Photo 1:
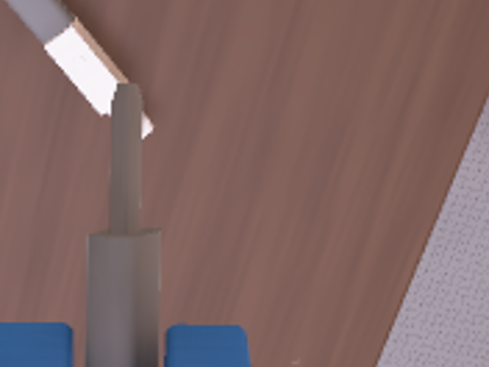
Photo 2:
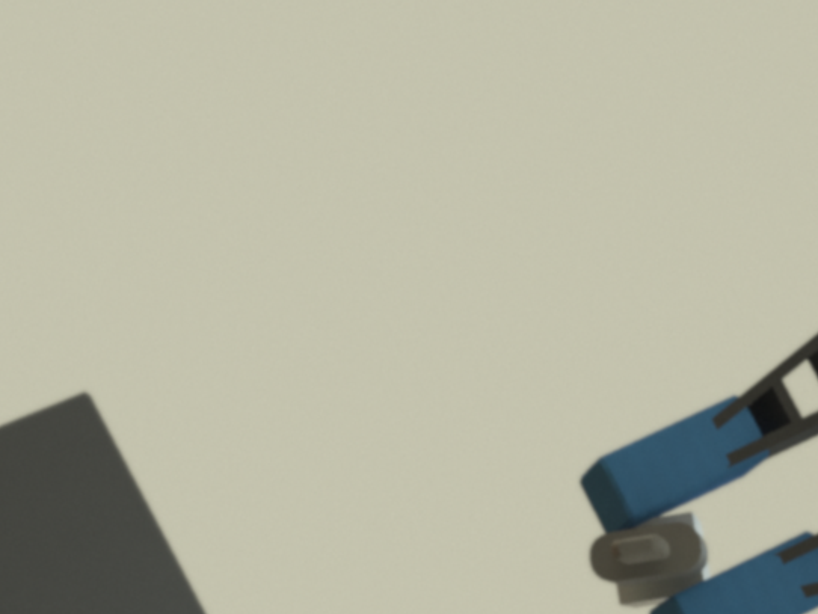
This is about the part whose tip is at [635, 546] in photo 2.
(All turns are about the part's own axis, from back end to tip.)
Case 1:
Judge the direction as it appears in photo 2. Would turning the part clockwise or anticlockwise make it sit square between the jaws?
anticlockwise

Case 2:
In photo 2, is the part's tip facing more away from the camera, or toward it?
toward

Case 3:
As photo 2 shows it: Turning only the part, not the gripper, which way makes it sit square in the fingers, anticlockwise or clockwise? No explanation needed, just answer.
anticlockwise
